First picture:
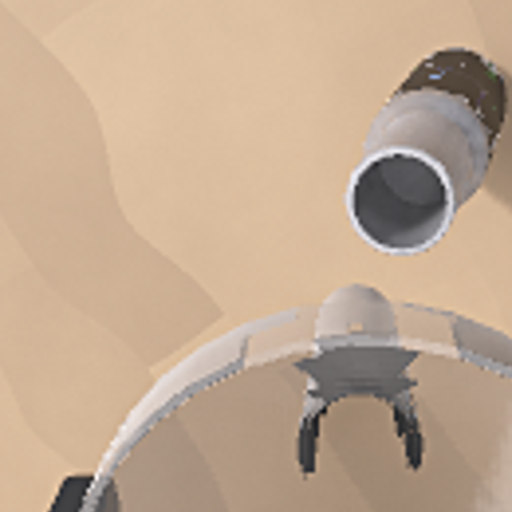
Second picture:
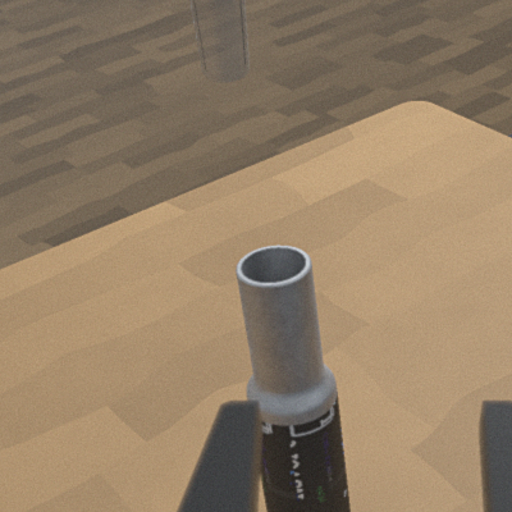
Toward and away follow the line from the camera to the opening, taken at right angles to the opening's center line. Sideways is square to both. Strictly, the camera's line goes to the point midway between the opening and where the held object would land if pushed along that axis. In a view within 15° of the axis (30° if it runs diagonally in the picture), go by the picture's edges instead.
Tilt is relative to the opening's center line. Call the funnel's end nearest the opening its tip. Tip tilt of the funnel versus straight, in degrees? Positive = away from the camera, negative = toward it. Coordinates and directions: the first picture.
+6.5°
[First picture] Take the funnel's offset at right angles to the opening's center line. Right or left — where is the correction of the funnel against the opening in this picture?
Left
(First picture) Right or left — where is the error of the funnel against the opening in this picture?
Right
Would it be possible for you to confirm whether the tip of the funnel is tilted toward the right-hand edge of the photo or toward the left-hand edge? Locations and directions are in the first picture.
It is tilted toward the left-hand edge.
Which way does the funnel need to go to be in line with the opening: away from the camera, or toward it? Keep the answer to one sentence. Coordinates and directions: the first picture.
It needs to go toward the camera.
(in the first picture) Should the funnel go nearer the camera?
Yes
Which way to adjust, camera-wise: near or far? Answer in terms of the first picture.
Near.
